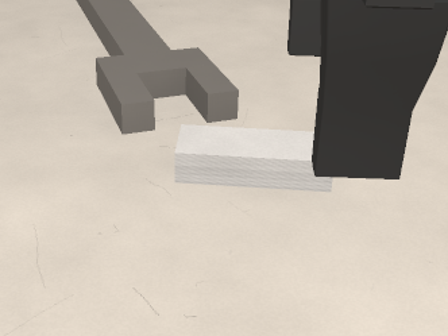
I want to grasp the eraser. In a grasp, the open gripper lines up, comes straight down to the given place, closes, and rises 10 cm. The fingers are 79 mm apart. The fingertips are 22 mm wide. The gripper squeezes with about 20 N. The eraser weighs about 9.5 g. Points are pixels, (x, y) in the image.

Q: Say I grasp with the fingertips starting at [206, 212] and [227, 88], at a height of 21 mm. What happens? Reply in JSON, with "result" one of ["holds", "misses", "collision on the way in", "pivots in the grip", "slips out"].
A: {"result": "misses"}
